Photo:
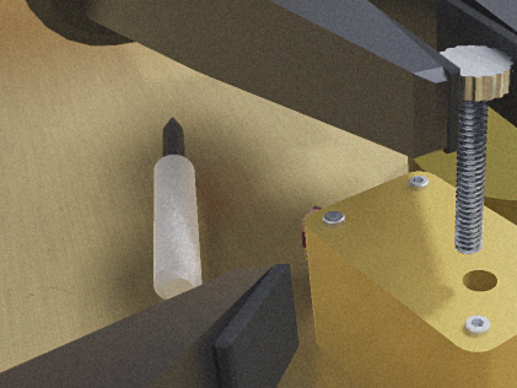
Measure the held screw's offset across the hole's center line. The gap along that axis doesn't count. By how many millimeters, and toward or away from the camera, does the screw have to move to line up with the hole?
1.9 mm away from the camera.
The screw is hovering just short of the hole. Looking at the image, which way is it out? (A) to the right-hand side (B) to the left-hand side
B
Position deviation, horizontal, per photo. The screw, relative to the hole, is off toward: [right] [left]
Left
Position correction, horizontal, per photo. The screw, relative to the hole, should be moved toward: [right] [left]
Right
